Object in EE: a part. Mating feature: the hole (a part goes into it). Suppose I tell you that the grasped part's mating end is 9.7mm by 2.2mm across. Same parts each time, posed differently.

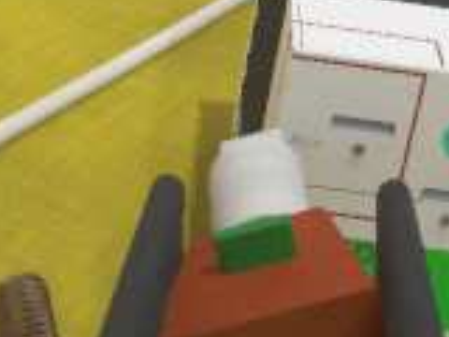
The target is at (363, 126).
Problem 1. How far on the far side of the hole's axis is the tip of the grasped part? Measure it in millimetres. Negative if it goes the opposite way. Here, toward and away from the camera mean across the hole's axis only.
0.1
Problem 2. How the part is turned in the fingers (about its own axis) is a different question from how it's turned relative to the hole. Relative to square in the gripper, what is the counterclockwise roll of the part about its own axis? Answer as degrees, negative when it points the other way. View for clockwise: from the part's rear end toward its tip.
13
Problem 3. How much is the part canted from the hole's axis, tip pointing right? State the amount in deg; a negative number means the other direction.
-5
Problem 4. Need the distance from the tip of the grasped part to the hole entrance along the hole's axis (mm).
1.5

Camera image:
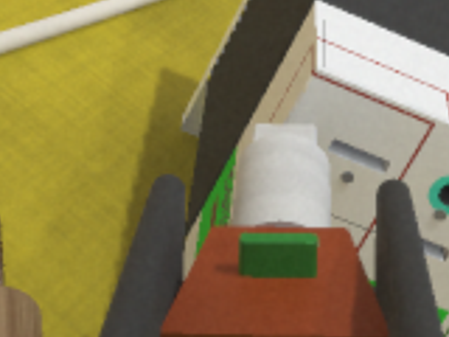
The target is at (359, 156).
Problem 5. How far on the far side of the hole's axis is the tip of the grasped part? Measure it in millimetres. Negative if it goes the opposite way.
-6.6
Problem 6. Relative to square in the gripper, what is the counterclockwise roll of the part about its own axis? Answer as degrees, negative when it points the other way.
0
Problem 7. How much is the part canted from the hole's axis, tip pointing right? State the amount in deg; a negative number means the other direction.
0
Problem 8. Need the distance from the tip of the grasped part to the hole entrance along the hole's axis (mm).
2.1

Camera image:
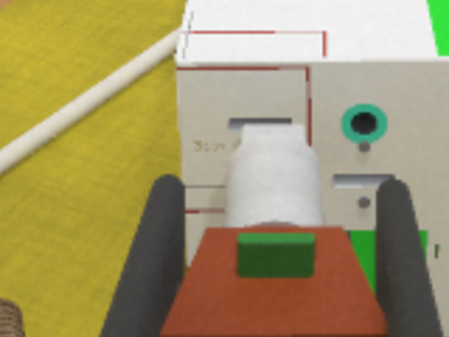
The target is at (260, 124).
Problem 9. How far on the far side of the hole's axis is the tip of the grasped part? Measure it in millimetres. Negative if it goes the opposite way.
-3.1
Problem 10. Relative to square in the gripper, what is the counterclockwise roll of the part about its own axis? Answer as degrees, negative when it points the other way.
0
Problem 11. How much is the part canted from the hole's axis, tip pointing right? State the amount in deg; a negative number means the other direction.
-2
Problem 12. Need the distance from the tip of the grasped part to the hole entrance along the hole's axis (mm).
5.4

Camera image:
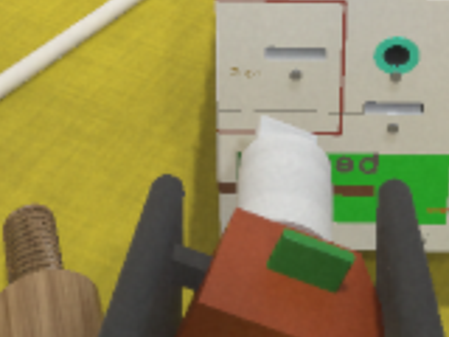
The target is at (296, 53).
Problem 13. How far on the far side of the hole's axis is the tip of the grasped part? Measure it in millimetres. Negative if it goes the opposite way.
4.0
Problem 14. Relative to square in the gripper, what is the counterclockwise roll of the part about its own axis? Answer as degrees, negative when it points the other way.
-23
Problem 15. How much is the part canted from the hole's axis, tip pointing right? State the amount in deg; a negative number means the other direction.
0
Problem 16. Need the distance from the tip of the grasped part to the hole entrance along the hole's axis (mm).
13.1
